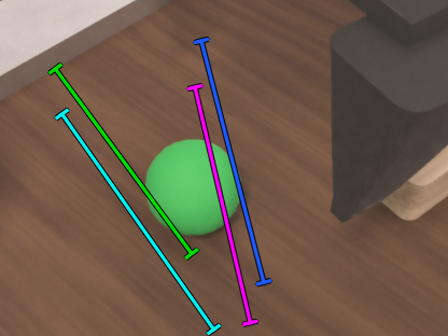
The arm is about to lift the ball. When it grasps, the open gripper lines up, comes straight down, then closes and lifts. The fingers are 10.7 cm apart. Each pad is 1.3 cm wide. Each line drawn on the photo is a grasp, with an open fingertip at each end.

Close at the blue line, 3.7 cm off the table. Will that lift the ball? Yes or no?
No
